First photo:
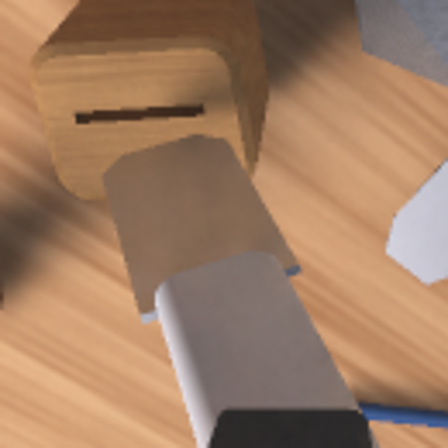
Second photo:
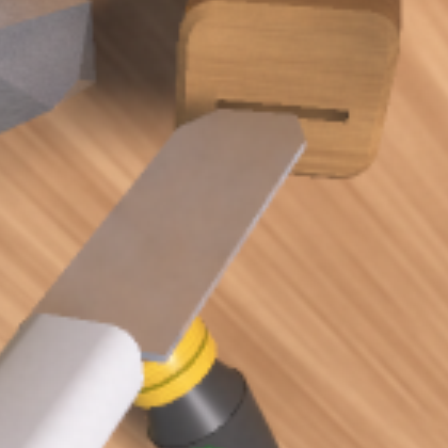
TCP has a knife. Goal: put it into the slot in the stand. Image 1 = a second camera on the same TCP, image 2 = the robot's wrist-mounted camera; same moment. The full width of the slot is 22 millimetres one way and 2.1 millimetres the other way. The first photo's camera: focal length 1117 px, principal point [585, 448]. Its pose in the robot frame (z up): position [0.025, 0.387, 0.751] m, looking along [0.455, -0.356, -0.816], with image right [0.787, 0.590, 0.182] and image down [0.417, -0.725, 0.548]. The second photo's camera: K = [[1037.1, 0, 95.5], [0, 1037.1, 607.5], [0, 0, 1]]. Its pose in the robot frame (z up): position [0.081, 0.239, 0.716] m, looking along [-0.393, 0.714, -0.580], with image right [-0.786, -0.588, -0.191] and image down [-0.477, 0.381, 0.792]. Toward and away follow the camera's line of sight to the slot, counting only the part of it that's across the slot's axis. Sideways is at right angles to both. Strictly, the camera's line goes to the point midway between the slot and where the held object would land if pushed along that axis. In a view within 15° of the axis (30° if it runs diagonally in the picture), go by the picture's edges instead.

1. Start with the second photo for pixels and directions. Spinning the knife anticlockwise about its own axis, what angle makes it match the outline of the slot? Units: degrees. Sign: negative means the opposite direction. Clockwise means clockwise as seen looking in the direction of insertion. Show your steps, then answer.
Across its tip, its midline runs from [219, 110] to [296, 116]
Matched to the slot, that would run from [219, 105] to [296, 122]
So it's rolled about 8° anticlockwise
Answer: -8
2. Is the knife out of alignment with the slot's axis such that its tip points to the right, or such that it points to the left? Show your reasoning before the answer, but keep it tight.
Tip at [257, 113]
50 mm back along its center line: [131, 288]
If it were straight, that would be at [219, 307]
The difference has a component of 91.1 px to the left
At about 7.46 px/mm, that's 91.1 / 7.46 = 12.2 mm
Its rear end leans asin(12.2 / 50) = 14° that way, so its tip points to the right
Answer: Right
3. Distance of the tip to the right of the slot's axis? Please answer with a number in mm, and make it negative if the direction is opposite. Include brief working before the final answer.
Tip at [257, 113], slot at [281, 110]
Gap along the axis ≈ 7.9 mm
Pushed straight in, it lands at [262, 88]
Its miss has a component of 23.2 px to the left
Scale that way ≈ 6.04 px/mm
Offset = 23.2 / 6.04 = 3.8 mm
Answer: -3.8
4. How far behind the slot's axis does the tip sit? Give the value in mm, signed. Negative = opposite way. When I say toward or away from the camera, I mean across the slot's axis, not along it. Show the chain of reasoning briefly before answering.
The second photo: tip at [257, 113], slot at [281, 110]
The first photo: tip at [160, 145], slot at [140, 114]
Let g be the gap along the axis, d the offset away from the second photo's camera, and s the offset to the right in the second photo
s ≈ -3.8 mm
In the second photo it looks 0.8 mm out along the axis: 0.47 g + 0.88 d + 0.02 s = 0.8
In the first photo it looks 3.3 mm out along the axis: 0.34 g - 0.8 d + 0.5 s = 3.3
Solving: g = 7.8 mm, d = -3.2 mm
Answer: -3.2
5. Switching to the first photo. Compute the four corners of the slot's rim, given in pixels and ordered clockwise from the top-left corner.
[73, 112], [203, 104], [205, 115], [76, 124]
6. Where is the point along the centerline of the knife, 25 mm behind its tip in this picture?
[180, 194]
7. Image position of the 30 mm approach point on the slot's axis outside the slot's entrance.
[112, 172]
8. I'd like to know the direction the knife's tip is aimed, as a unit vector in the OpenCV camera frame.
[-0.42, -0.51, 0.75]
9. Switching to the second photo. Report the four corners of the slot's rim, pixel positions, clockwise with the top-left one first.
[216, 99], [349, 110], [347, 122], [215, 111]
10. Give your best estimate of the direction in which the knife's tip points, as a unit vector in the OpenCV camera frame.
[0.42, -0.73, 0.54]
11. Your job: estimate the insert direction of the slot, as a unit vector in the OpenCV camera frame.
[0.19, -0.79, 0.58]
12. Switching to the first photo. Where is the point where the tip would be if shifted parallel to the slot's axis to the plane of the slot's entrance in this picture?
[166, 131]
